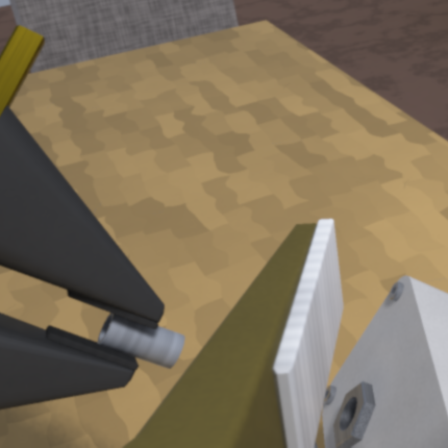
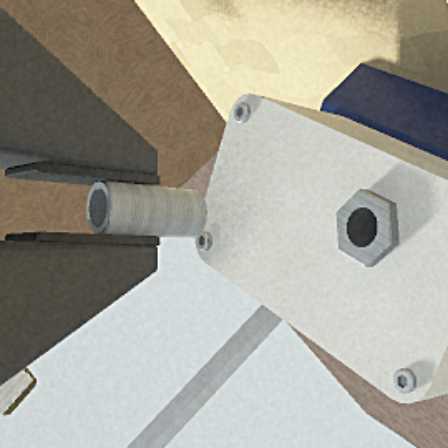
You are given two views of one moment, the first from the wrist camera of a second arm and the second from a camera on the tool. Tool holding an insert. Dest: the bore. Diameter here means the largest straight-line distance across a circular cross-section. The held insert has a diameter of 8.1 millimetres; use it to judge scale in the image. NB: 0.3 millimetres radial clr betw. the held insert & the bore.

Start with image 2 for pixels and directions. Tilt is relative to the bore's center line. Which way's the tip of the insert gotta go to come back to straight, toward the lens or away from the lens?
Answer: Away

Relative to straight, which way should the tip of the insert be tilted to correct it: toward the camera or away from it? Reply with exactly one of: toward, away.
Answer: away
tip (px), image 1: (176, 351)
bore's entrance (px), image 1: (348, 413)
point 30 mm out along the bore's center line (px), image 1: (236, 372)
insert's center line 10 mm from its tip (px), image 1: (134, 337)
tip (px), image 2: (193, 214)
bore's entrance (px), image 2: (361, 227)
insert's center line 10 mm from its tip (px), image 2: (138, 210)
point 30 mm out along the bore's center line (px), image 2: (259, 220)
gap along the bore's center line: 0.045 m
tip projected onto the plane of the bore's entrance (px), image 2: (361, 226)
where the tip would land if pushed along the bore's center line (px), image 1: (347, 414)
